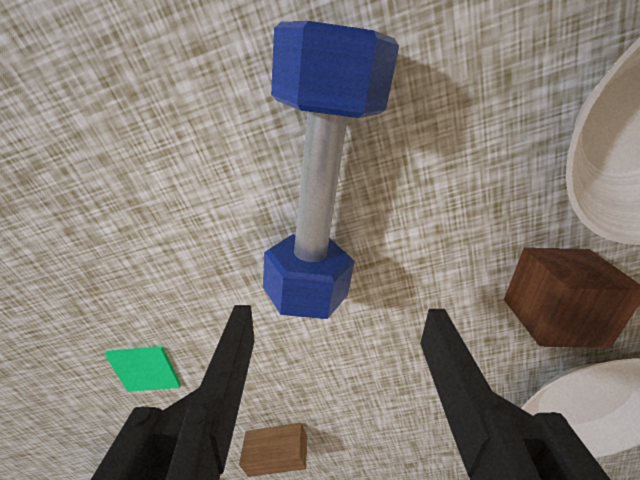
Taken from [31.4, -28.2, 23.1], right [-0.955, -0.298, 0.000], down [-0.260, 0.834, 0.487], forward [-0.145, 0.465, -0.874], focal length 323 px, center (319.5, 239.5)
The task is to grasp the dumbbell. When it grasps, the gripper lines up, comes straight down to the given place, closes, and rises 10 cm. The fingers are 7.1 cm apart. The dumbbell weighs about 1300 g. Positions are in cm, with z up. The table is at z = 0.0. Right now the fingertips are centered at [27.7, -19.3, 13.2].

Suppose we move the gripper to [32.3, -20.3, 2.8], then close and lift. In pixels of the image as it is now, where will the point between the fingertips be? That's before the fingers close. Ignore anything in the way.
[270, 187]

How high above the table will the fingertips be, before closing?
2.8 cm

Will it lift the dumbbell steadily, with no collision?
No.

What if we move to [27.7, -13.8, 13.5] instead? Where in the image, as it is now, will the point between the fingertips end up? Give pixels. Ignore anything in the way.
[302, 411]

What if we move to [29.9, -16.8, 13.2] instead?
[273, 354]
